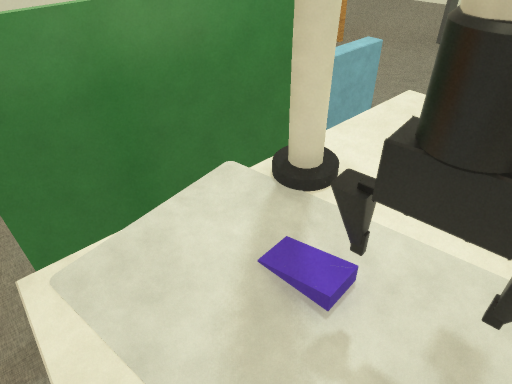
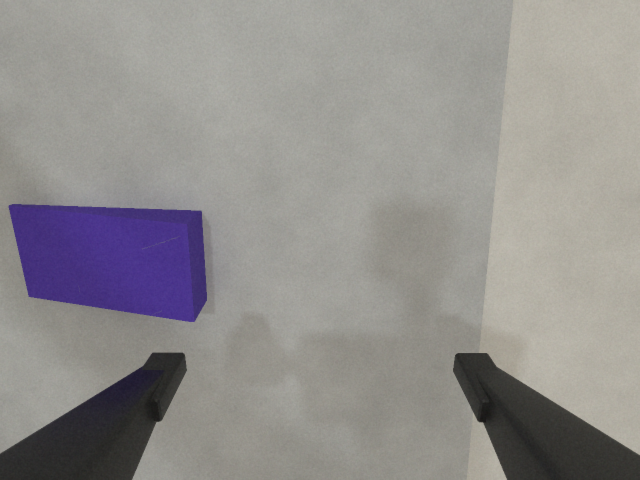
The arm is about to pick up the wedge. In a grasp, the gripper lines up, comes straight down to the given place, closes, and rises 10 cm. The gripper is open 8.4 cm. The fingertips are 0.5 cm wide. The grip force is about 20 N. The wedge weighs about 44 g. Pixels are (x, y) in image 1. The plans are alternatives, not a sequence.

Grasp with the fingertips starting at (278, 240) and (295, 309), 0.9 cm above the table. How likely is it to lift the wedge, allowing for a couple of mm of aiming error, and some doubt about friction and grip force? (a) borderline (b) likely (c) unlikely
c

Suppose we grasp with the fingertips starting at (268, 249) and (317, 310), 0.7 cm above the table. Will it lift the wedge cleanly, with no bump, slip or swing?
No
